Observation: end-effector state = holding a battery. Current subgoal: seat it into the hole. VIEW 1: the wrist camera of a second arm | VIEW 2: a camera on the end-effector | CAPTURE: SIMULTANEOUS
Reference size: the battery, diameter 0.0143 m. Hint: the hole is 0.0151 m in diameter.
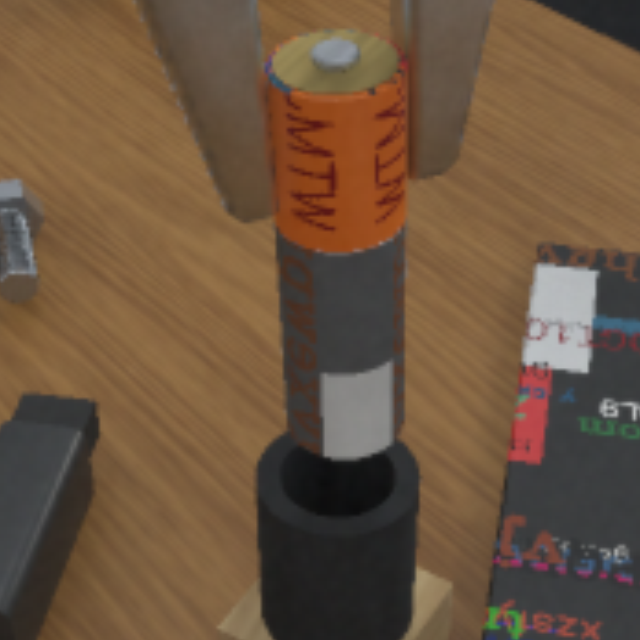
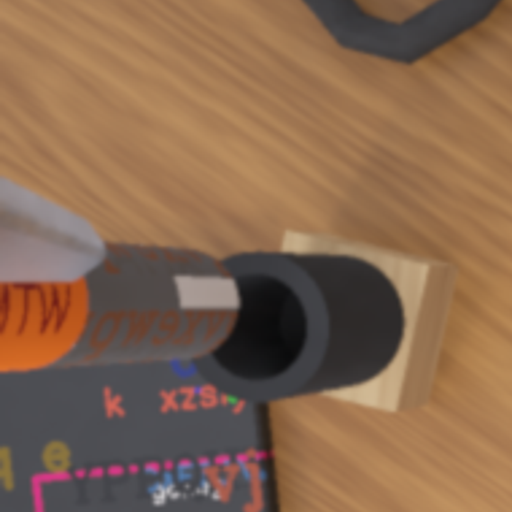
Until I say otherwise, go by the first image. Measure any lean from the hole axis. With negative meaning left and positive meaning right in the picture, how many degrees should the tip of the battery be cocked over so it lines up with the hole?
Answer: -1.5°
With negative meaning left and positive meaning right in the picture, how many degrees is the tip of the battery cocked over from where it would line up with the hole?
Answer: 1.5°
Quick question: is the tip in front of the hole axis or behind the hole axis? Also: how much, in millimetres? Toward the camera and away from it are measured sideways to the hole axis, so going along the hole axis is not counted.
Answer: 4.0 mm in front
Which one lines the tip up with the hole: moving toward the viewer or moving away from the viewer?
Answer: Away
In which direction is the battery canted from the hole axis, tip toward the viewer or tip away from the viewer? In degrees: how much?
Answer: 0.9° away
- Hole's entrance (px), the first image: (337, 475)
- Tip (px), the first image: (345, 419)
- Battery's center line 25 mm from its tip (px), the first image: (340, 257)
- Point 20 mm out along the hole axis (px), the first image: (338, 357)
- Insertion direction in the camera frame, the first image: [0.03, 0.80, 0.60]
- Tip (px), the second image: (186, 303)
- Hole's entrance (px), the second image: (255, 327)
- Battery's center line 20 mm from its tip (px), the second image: (89, 302)
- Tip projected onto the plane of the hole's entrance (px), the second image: (241, 301)
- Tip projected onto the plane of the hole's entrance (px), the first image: (344, 497)
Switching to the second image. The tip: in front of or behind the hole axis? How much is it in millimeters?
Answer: 1.8 mm behind
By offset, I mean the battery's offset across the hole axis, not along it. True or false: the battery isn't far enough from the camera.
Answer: False
